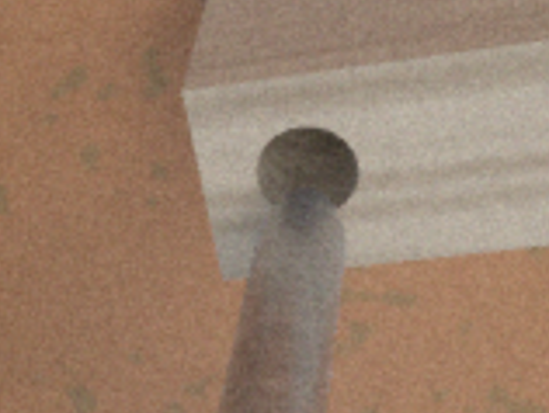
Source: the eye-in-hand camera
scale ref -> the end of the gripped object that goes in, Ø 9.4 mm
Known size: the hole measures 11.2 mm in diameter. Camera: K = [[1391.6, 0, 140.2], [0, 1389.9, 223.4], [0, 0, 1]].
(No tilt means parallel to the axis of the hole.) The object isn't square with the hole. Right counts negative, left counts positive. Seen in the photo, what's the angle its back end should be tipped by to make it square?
-3°

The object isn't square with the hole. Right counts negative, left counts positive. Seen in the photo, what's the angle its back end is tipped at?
3°

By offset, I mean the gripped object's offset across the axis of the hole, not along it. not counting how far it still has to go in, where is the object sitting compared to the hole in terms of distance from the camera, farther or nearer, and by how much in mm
farther, 3.9 mm

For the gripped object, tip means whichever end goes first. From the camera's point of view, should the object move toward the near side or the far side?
Toward the near side.
